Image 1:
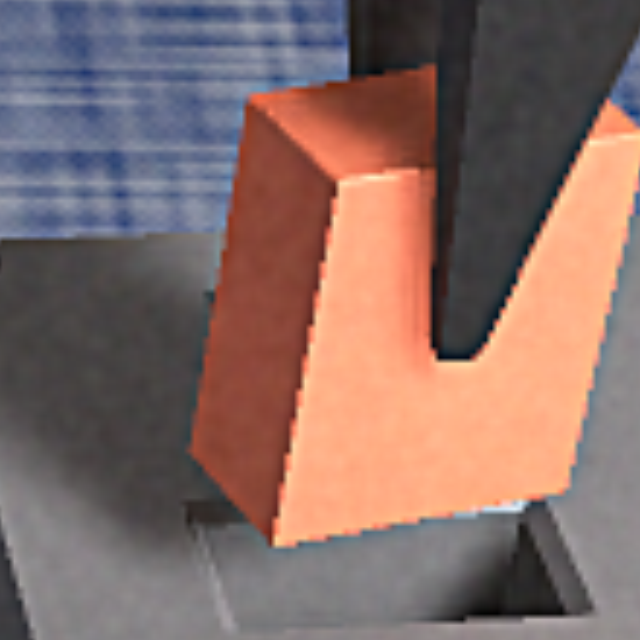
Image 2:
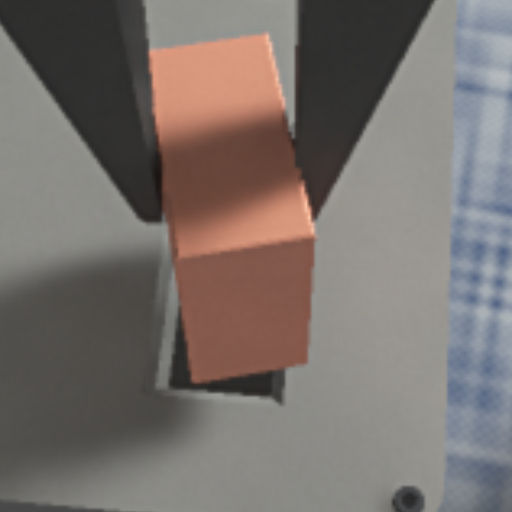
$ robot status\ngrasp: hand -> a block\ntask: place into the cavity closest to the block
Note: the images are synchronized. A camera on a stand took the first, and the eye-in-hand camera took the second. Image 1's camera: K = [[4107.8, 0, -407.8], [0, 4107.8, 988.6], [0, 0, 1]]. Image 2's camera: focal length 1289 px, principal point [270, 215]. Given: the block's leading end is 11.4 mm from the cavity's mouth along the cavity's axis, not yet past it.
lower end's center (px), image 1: [376, 474]
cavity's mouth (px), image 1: [385, 556]
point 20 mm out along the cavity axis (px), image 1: [414, 392]
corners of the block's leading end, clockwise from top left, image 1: [188, 455], [474, 403], [564, 494], [272, 550]
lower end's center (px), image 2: [232, 280]
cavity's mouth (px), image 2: [224, 292]
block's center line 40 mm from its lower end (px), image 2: [224, 139]
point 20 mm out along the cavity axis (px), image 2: [224, 238]
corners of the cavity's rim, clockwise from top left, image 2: [181, 199], [288, 209], [271, 393], [155, 382]
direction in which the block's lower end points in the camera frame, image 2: [0.00, 0.51, 0.86]
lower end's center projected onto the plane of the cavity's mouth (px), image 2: [232, 309]
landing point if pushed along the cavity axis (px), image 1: [360, 567]
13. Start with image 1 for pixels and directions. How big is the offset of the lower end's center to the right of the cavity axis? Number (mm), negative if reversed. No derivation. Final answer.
-2.3
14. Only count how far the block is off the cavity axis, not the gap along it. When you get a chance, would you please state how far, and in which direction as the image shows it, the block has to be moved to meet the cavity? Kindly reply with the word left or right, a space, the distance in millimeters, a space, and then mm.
right 2.3 mm
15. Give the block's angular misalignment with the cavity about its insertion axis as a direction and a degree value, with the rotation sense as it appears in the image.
anticlockwise 16 deg
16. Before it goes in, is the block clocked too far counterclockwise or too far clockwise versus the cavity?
counterclockwise
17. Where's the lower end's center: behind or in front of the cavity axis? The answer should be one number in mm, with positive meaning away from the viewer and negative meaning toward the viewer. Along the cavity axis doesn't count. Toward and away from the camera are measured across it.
-2.5
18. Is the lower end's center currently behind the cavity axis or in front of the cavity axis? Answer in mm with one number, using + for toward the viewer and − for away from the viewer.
2.5
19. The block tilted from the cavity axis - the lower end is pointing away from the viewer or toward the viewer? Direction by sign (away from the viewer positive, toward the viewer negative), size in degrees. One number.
-2
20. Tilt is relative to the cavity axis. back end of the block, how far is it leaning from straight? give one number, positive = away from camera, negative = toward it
+2°
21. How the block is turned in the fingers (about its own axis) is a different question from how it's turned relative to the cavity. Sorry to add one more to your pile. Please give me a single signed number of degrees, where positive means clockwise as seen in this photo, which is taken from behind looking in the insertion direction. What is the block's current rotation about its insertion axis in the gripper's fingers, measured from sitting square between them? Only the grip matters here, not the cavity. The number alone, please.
-10
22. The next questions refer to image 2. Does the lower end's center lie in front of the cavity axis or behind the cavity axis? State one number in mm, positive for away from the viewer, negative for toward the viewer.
-3.1
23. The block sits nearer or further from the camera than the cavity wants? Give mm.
Nearer, 3.1 mm.
